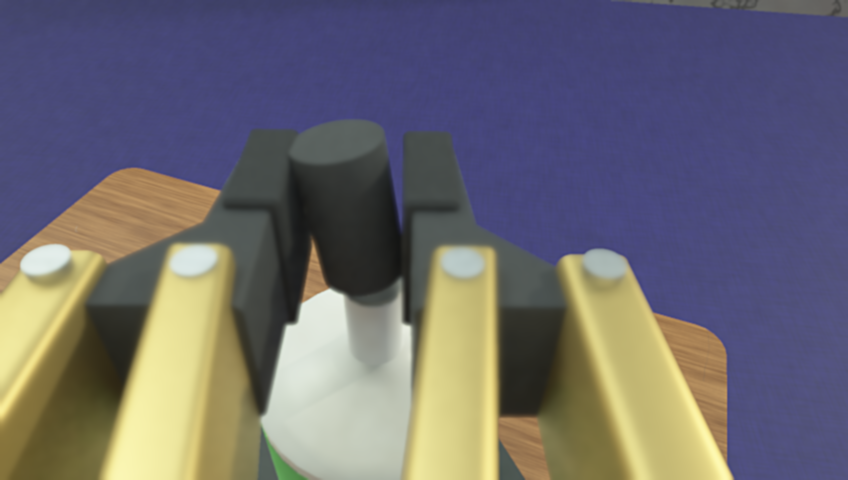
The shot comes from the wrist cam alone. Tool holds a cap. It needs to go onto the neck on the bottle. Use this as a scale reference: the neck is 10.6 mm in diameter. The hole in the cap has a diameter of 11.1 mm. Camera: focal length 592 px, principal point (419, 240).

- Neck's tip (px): (373, 283)
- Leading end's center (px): (365, 269)
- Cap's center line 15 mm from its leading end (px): (347, 190)
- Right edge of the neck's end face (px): (404, 281)
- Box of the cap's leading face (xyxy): [323, 245, 406, 297]
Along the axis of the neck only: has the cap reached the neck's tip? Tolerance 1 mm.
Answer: No
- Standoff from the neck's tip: 5.2 mm
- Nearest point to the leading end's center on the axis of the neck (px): (372, 261)
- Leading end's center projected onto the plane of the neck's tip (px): (366, 291)
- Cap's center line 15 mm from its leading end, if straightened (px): (361, 199)
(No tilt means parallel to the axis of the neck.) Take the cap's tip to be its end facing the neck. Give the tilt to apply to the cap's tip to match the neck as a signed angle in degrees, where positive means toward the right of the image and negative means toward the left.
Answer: -8°
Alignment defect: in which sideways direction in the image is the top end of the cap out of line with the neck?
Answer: Left
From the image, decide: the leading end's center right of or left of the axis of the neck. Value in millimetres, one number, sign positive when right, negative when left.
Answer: -1.2
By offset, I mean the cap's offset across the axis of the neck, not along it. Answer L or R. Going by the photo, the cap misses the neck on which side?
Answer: L
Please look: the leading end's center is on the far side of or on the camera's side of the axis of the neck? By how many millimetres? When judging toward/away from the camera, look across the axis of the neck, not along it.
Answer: 1.7 mm to the camera's side
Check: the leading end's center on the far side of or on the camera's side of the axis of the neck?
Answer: Camera's side
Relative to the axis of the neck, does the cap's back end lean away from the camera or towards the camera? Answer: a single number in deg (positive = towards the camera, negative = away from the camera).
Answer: -10
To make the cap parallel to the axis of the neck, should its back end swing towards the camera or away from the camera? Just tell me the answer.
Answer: Towards
